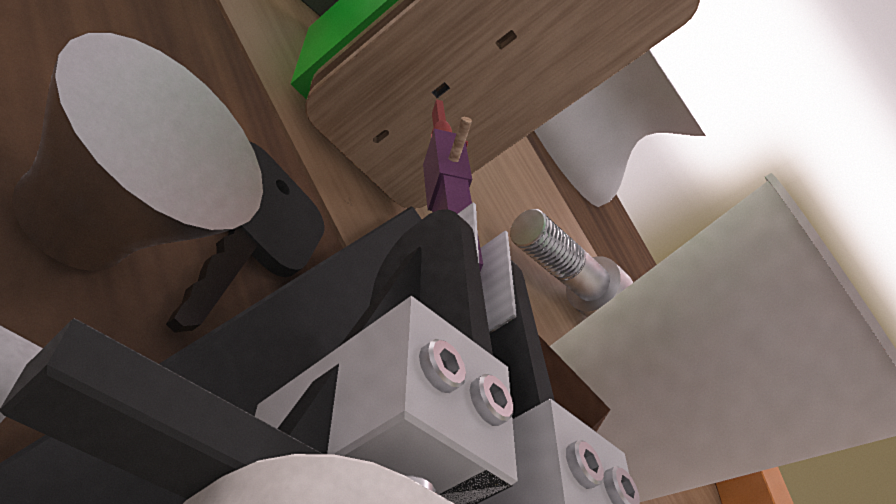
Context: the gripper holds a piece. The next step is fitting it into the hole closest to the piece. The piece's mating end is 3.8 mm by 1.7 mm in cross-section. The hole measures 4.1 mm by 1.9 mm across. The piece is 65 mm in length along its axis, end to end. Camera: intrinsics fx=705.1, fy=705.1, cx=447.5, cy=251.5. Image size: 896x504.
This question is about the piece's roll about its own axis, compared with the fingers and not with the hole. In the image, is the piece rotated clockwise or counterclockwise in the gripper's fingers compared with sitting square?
counterclockwise
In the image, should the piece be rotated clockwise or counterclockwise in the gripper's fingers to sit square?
clockwise
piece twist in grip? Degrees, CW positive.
-30°
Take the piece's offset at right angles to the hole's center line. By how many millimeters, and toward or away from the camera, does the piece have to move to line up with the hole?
1.5 mm away from the camera.
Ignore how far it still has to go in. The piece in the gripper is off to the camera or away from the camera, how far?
To the camera, 1.5 mm.
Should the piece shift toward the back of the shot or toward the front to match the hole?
Toward the back
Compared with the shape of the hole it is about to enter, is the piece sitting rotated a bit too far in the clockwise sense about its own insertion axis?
No
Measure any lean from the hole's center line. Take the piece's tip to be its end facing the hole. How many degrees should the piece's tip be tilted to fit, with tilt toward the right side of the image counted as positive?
3°
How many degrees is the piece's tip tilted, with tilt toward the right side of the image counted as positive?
-3°
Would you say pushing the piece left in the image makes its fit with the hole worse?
Yes
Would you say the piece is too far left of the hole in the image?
Yes
